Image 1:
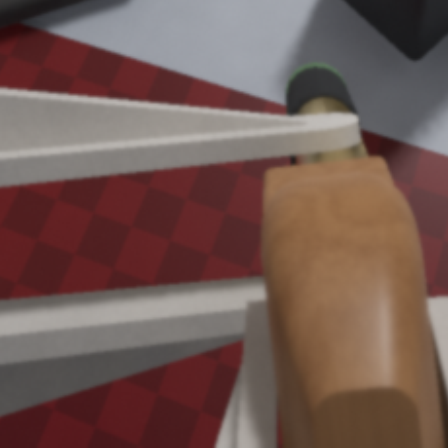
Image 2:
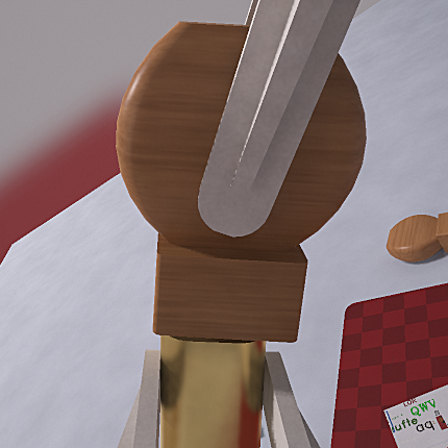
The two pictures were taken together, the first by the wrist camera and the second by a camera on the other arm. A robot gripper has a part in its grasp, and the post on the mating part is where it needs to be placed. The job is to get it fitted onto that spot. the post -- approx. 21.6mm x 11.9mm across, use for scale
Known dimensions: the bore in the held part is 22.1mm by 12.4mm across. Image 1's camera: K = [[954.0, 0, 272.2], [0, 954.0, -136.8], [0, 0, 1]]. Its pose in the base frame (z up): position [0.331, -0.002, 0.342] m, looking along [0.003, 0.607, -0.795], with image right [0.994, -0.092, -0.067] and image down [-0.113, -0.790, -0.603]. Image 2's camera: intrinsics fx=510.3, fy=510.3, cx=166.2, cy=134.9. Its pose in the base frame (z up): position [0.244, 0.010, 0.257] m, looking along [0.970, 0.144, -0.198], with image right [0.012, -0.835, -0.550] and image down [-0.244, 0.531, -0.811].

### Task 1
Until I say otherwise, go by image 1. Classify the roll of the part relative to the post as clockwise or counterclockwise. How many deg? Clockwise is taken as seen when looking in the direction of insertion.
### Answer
Counterclockwise, 2.8°

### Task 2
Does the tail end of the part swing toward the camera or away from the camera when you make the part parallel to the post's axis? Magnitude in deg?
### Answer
Toward, 3.1°

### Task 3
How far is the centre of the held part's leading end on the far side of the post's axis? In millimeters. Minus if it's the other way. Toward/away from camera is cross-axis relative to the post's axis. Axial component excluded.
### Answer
1

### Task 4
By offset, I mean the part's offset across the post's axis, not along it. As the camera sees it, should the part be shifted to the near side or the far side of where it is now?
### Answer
the near side

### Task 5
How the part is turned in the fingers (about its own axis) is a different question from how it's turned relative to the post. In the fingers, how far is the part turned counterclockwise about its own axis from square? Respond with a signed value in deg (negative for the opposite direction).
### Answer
5.5

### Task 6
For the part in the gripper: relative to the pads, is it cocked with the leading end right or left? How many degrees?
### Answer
0.0°
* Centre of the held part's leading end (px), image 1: (334, 258)
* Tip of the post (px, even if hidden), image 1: (344, 238)
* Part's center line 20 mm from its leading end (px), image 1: (345, 326)
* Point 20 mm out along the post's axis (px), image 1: (355, 291)
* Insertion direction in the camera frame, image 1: [0.01, 0.07, 1.00]
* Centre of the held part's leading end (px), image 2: (221, 312)
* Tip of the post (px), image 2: (213, 323)
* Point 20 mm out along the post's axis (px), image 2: (215, 233)
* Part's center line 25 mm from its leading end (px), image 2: (232, 194)
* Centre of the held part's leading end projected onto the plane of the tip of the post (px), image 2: (220, 329)
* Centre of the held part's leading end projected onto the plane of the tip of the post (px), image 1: (333, 249)
